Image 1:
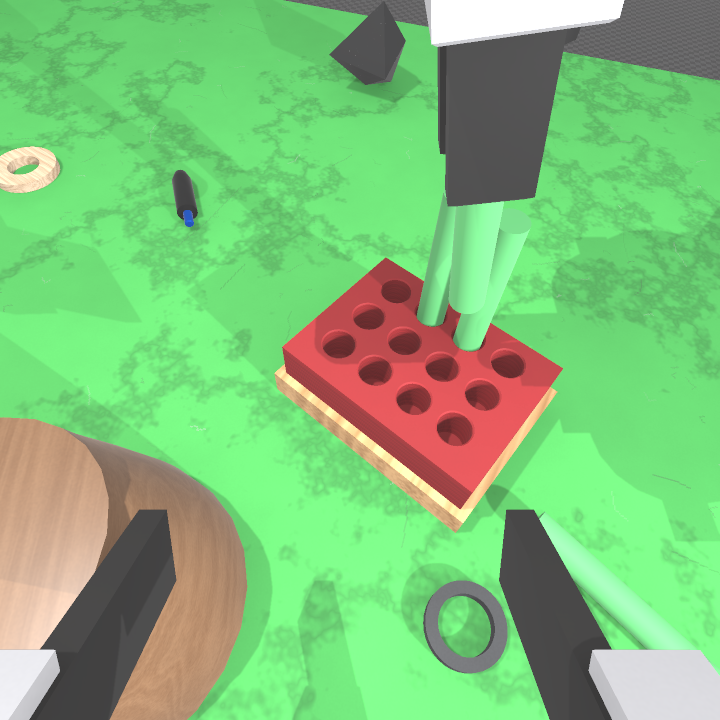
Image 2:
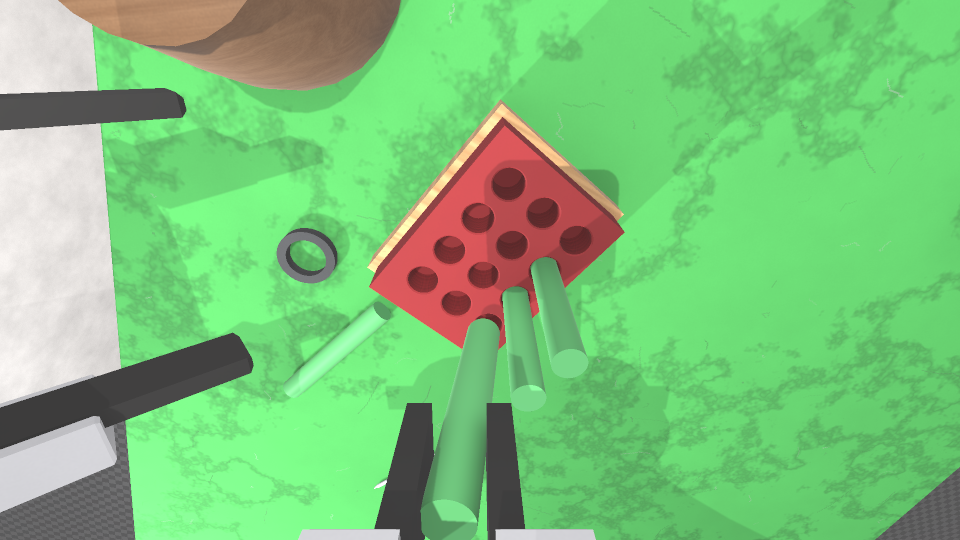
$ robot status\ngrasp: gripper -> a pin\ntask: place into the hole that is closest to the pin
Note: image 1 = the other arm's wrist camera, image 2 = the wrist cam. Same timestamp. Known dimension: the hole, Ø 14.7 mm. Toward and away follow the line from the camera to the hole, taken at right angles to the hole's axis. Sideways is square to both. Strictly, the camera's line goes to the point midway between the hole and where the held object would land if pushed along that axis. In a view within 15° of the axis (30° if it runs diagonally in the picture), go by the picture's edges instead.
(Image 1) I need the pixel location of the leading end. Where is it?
(466, 298)
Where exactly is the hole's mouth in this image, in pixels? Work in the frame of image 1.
(442, 366)
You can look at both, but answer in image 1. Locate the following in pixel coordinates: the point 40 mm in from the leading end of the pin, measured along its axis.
(477, 220)
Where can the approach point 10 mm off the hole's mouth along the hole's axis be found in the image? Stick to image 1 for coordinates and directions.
(446, 353)
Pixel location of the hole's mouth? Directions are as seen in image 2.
(483, 275)
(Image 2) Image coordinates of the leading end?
(483, 333)
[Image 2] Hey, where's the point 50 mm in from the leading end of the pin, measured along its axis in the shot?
(468, 412)
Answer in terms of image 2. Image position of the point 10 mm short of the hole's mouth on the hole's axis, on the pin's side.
(483, 286)
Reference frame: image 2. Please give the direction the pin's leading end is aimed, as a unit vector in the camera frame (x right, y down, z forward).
[0.09, -0.33, 0.94]
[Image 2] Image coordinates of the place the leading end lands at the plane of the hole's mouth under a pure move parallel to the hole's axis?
(482, 277)
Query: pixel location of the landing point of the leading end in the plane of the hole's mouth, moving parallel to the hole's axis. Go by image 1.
(443, 367)
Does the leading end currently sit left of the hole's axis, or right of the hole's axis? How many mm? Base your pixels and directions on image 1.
right, 0.8 mm
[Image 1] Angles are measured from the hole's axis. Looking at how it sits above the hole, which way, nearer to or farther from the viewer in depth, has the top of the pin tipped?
Toward the viewer
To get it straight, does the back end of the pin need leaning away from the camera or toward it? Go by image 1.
Away from the camera
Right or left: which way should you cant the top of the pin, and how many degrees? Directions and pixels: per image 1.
Right, 6 degrees
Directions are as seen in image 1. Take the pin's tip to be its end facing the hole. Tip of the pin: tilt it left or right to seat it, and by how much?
Left by 6°
